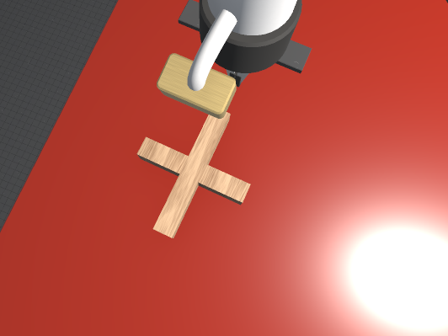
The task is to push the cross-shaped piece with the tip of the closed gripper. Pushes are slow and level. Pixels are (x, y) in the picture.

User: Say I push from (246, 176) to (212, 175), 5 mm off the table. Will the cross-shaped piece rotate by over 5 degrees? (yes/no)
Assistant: yes
